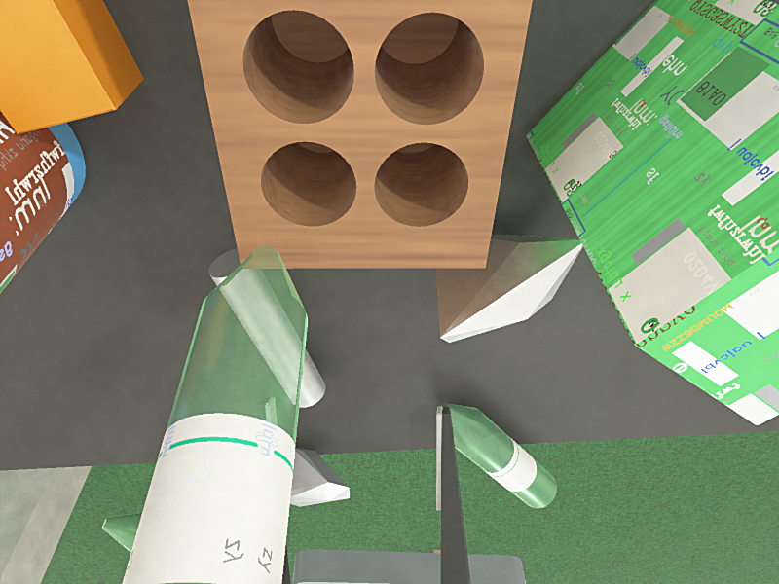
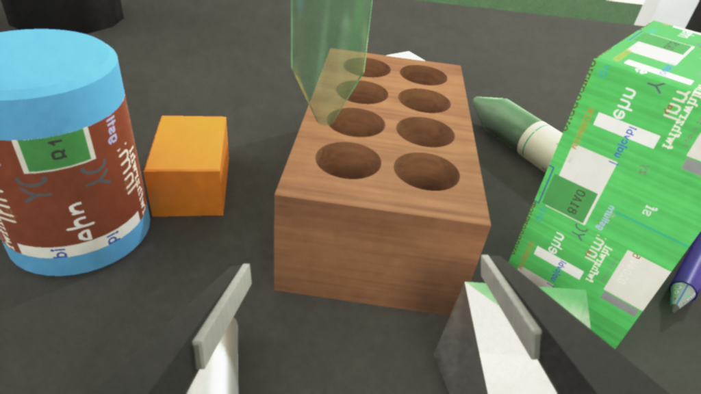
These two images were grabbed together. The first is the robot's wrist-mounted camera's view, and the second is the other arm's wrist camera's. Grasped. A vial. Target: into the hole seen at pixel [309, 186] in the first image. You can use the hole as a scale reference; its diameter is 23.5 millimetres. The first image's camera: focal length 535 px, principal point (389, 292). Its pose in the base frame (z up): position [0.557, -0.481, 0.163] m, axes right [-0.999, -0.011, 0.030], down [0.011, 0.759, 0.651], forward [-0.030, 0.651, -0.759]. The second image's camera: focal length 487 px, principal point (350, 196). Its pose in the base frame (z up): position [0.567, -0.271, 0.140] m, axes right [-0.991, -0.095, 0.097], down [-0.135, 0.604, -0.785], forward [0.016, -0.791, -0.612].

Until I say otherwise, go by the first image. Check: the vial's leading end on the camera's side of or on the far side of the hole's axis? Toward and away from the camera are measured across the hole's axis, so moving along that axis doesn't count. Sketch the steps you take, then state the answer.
The first image: tip at (267, 254), hole at (309, 186)
The second image: tip at (325, 120), hole at (348, 159)
Let g be the gap along the axis, d the offset away from the first image's camera, and s the offset to the right in the first image
s ≈ -6.3 mm
In the first image it looks 16.8 mm out along the axis: 0.5 g + 0.86 d + 0.04 s = 16.8
In the second image it looks 11.5 mm out along the axis: 0.84 g - 0.52 d - 0.17 s = 11.5
Solving: g = 18.2 mm, d = 9.3 mm
Final answer: far side

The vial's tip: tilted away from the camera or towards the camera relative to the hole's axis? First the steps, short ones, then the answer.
If it were straight, the vial would be seen about 38° from end-on
It's seen about 44° from end-on
Its back end leans 44 - 38 = 6° away from the camera, so its tip points towards the camera
Final answer: towards

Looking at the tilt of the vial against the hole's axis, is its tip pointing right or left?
left

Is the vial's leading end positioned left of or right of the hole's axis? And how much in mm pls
left, 6.3 mm

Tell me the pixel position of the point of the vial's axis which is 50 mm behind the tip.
(228, 460)

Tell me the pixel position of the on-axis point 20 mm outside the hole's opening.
(301, 232)

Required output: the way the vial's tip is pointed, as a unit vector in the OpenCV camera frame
[-0.03, -0.73, 0.68]

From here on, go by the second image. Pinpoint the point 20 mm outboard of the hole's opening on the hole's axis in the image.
(354, 108)

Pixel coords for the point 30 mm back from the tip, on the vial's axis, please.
(330, 31)

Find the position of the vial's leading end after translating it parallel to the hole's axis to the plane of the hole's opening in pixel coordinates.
(321, 167)

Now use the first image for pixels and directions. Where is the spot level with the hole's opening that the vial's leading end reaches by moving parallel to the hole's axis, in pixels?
(277, 211)
